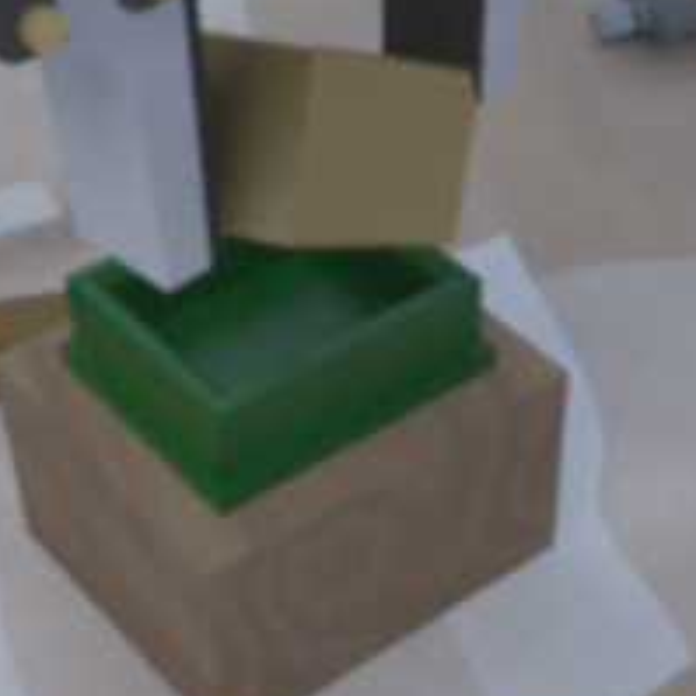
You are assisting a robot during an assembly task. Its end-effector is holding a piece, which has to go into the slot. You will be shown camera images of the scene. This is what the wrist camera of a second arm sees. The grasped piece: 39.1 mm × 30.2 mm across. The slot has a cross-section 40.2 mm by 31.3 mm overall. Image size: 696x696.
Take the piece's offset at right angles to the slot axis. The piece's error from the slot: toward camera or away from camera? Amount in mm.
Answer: Toward camera, 23.8 mm.

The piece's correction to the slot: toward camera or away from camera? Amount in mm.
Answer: Away from camera, 23.8 mm.

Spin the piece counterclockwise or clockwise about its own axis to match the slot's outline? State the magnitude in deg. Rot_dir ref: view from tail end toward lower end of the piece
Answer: 16 deg clockwise

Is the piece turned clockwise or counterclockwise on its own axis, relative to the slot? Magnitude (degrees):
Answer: 16 deg counterclockwise

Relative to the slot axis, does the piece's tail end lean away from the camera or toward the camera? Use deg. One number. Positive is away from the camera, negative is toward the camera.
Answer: 31

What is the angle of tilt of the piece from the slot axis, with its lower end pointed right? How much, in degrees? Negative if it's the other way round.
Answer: -11

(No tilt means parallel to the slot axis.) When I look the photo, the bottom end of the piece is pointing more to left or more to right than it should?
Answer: left

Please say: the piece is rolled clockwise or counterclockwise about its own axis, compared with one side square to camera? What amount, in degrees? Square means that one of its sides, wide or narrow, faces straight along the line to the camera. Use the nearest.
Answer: 35 deg clockwise

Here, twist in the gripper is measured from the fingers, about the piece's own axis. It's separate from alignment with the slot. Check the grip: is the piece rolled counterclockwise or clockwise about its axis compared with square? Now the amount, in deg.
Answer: 13 deg counterclockwise
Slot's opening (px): (272, 275)
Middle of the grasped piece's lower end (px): (283, 226)
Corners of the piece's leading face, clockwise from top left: (103, 206), (279, 210), (450, 245), (288, 245)
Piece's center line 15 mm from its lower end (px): (298, 111)
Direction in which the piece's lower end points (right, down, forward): [-0.14, 0.96, 0.24]

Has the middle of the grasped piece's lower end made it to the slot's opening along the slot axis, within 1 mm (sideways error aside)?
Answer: No
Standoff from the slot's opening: 26.5 mm
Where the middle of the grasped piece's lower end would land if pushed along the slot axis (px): (292, 378)
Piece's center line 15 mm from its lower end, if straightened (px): (278, 129)
